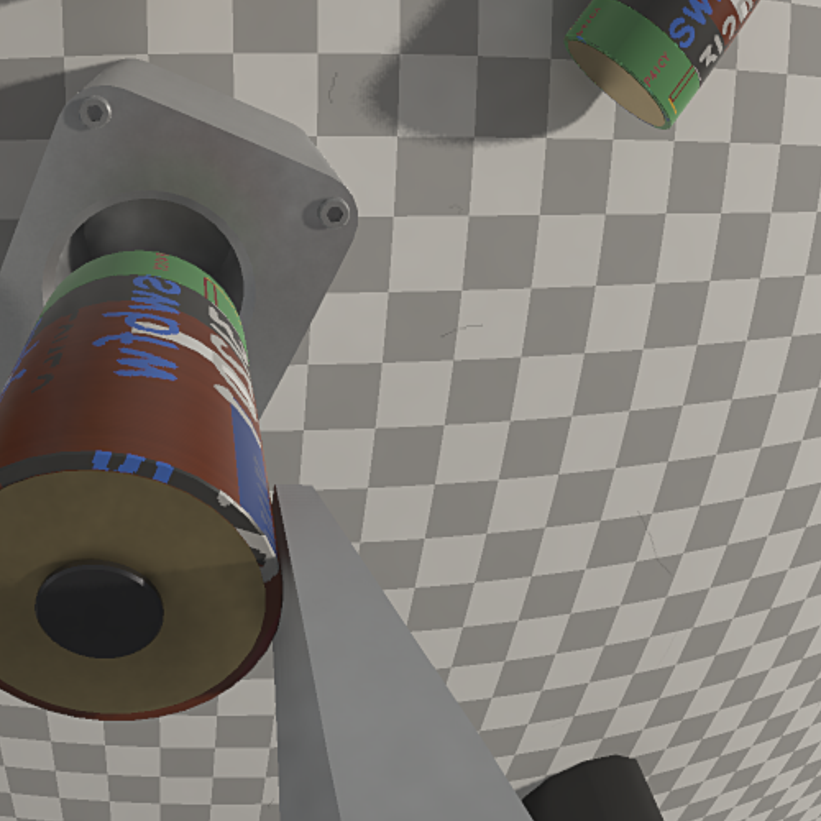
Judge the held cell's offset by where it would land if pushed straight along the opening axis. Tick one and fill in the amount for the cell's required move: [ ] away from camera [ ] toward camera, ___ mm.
Toward camera, 2 mm
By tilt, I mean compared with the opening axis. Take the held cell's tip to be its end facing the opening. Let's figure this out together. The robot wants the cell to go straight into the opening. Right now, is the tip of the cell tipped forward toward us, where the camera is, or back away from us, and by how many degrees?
Back away from us, 2 degrees.
